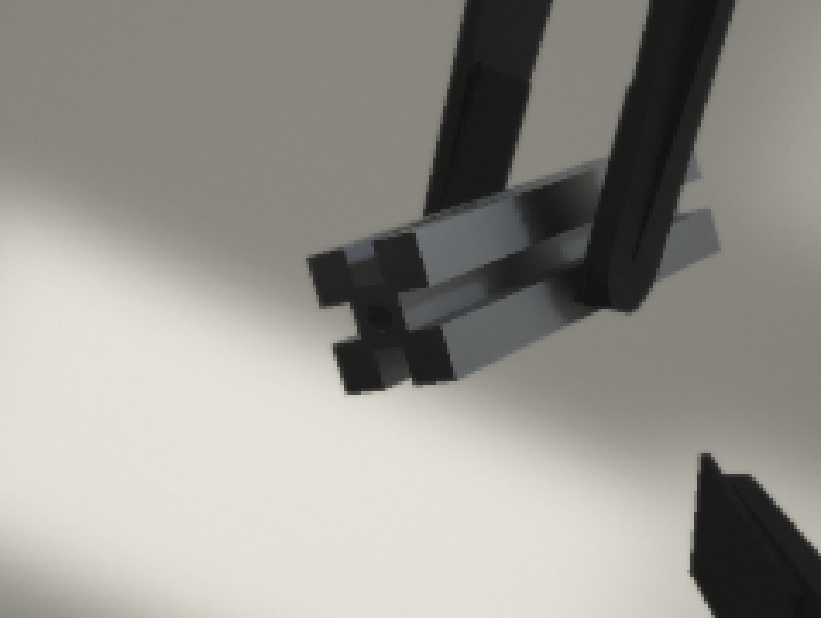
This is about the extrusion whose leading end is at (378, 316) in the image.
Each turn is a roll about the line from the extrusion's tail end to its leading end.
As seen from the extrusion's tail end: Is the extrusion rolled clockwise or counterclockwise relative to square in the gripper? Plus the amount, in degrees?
Clockwise, 22°

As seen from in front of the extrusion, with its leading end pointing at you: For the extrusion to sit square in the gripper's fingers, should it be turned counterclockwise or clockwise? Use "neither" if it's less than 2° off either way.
Clockwise

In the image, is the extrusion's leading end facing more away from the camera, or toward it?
Toward

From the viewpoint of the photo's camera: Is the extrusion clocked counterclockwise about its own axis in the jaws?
Yes
